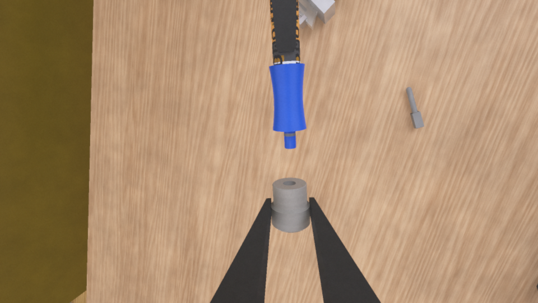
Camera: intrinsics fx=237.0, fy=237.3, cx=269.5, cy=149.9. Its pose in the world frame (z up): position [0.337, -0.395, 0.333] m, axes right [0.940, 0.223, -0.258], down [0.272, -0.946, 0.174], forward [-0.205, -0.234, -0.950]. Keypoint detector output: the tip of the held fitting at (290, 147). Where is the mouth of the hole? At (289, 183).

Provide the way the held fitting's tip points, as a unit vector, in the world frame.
[0.27, -0.96, -0.09]
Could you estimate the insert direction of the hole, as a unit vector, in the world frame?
[0.27, -0.96, -0.05]
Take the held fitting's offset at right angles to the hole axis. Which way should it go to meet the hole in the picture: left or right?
Left
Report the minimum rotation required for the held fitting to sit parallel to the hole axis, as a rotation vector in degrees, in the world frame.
[-2, -1, 0]
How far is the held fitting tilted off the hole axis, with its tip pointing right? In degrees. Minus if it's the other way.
0.6
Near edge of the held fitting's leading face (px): (290, 149)
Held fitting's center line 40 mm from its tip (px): (286, 66)
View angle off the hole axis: 69.2°
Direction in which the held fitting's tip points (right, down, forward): [0.06, 0.97, 0.25]
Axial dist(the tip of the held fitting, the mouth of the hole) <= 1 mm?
No
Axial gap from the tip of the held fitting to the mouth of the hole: 19 mm
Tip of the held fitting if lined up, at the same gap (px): (288, 147)
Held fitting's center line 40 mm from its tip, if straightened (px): (287, 66)
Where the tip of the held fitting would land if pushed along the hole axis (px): (291, 182)
